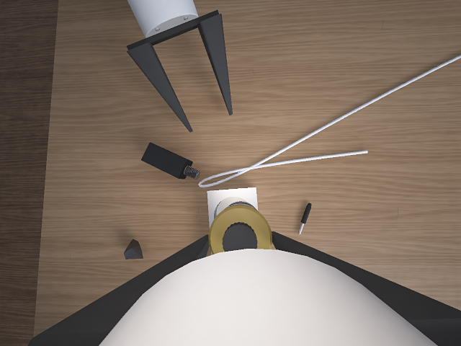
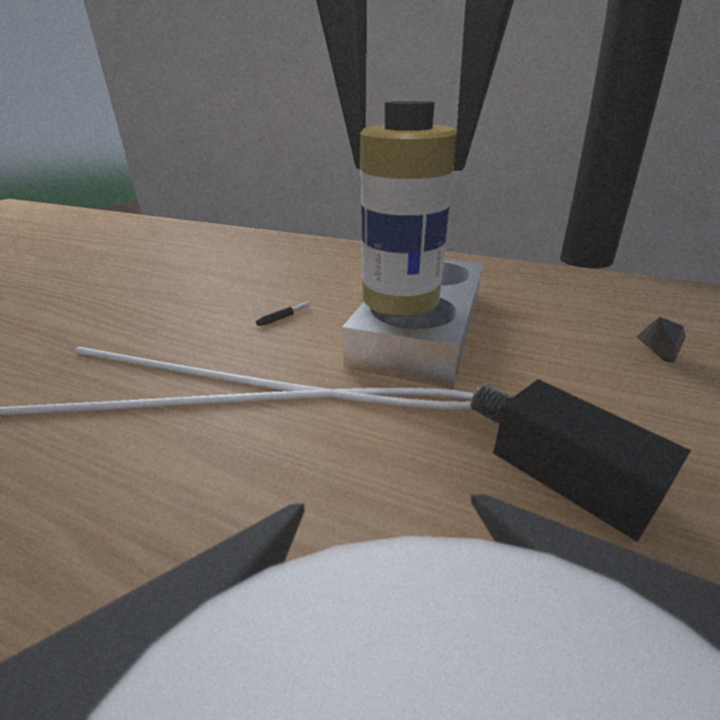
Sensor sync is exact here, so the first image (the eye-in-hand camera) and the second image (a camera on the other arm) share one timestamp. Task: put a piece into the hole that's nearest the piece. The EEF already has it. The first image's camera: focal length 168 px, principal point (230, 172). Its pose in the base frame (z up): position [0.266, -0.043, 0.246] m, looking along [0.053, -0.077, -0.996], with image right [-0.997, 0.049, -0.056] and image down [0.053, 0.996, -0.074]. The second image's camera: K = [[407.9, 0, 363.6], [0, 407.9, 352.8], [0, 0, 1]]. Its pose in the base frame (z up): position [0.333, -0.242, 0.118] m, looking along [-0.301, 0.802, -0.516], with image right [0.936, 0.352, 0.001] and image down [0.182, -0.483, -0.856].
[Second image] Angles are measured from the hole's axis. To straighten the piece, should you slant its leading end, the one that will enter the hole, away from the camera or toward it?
toward
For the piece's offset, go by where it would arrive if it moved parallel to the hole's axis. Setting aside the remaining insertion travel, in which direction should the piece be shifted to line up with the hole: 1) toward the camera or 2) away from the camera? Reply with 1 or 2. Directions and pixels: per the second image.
1
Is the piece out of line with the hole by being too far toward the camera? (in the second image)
No
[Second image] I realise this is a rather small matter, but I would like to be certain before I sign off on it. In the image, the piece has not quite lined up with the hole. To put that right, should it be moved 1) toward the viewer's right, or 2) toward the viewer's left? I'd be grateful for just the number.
1
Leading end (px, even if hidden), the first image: (240, 219)
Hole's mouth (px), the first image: (233, 216)
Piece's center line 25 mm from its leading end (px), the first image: (240, 222)
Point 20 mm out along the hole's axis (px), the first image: (233, 219)
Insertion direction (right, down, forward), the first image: [0.06, 0.07, 1.00]
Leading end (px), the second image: (400, 299)
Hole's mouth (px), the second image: (413, 309)
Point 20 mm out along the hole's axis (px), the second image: (415, 280)
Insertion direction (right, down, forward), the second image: [0.00, 0.86, 0.52]
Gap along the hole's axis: 3.9 mm
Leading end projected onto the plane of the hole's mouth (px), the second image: (400, 304)
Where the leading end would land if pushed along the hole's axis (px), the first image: (240, 219)
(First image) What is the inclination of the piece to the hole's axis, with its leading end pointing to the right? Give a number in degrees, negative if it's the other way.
1
